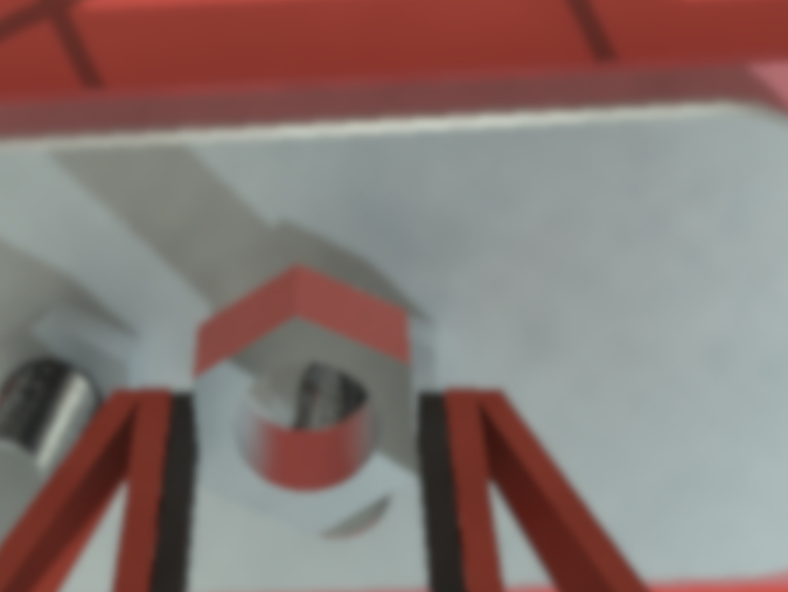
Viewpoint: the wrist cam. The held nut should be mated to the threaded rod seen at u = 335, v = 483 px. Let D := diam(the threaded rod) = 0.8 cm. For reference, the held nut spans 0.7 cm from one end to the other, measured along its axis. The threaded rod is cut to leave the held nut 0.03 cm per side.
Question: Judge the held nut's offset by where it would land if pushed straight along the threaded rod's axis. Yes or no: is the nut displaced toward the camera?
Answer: Yes
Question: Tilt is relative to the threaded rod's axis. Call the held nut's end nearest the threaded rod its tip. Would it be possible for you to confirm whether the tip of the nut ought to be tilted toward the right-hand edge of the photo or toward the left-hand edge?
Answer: It ought to be tilted toward the right-hand edge.
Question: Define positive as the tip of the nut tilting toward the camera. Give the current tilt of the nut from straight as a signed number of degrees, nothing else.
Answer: 13
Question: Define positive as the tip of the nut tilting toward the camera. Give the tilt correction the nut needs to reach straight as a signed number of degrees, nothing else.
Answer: -13
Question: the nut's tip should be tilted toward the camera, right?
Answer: no
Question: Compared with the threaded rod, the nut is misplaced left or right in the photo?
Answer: Left
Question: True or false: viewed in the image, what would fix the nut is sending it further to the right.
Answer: True
